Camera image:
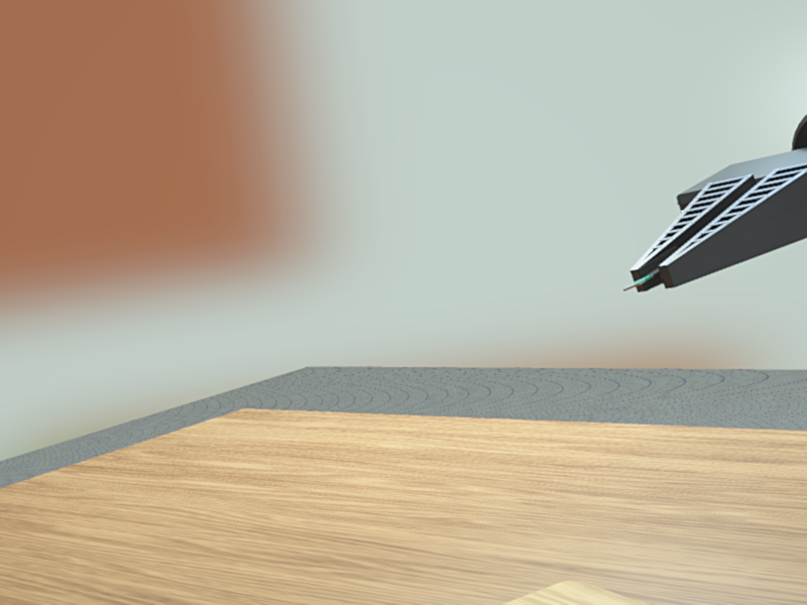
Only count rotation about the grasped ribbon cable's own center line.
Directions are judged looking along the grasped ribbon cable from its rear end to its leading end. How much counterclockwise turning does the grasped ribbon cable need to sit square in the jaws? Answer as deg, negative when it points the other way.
12
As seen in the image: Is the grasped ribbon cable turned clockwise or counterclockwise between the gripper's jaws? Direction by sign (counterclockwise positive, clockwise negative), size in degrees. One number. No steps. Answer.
12
